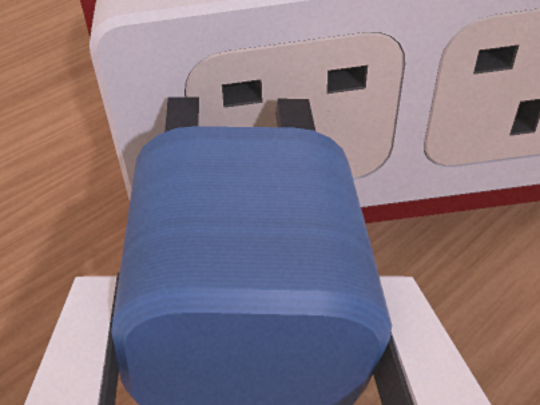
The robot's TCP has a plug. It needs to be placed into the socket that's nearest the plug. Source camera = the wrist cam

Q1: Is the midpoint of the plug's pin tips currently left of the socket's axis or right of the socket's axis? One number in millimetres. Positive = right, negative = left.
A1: -13.2
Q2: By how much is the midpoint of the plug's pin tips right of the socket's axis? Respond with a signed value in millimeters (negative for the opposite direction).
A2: -13.2
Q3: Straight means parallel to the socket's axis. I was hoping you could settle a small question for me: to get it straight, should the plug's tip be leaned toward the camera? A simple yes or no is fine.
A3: No
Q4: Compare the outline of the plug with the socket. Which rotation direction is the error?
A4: Clockwise
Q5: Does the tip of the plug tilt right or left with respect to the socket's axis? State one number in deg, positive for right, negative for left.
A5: 6
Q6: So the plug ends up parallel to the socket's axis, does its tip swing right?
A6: no
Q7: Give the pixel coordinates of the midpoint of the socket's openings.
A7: [294, 122]
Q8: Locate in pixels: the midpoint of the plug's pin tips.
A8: [235, 138]
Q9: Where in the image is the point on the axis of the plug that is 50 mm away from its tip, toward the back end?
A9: [246, 367]
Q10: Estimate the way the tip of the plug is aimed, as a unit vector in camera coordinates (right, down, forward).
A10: [0.03, -0.66, 0.75]
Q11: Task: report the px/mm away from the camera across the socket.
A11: 3.5
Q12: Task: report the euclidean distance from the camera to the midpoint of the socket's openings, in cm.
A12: 12.3 cm
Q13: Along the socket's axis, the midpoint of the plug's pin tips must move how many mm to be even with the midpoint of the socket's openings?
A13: 3.0 mm
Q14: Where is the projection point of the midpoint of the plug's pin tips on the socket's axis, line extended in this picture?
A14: [297, 130]
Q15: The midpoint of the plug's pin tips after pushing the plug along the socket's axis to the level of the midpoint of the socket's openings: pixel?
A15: [233, 129]
